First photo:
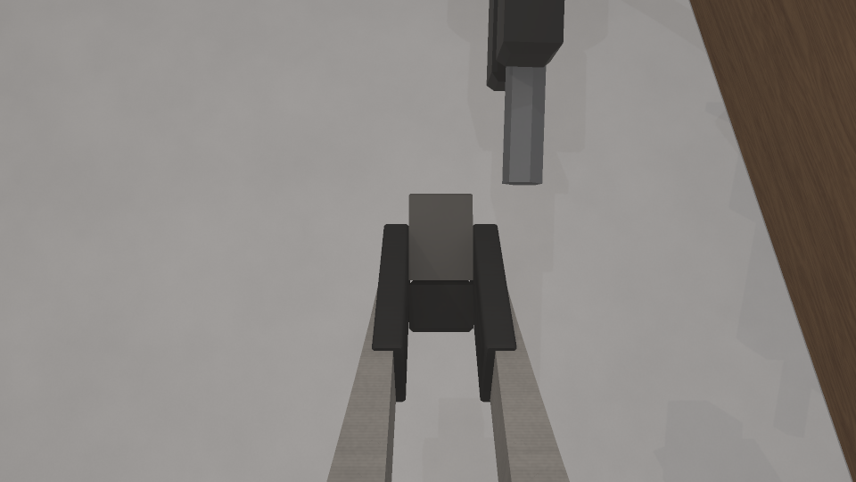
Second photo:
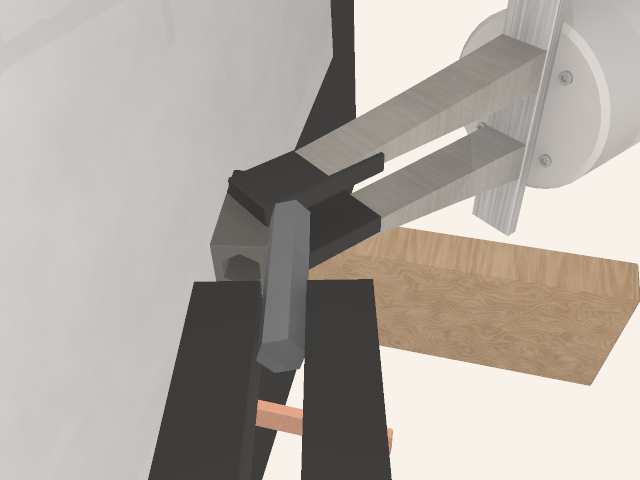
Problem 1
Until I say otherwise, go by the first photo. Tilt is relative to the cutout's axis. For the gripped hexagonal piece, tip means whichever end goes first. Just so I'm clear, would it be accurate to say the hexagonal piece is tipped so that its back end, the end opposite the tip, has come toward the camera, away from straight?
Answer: Yes
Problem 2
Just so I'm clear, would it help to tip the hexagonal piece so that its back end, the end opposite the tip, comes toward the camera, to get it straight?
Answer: No
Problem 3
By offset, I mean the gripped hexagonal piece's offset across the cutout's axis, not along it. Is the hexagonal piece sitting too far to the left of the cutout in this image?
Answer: No
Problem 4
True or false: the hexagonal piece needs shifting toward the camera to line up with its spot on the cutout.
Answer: False
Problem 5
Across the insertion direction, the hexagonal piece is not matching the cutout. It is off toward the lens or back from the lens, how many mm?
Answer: Toward the lens, 13 mm.
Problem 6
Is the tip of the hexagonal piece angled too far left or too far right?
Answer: Too far left
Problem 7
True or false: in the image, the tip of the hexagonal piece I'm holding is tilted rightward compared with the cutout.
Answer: False
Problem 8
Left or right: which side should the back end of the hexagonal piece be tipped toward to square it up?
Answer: Left
